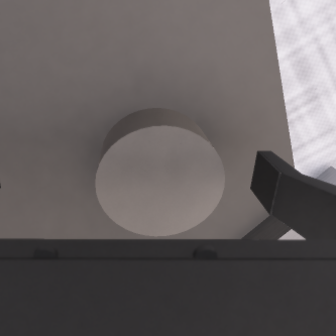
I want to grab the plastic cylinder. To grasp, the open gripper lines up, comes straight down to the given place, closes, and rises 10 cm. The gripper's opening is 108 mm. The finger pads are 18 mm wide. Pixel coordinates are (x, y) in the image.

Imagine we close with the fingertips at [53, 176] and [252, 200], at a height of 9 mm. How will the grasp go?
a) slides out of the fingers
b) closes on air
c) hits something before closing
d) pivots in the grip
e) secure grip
e
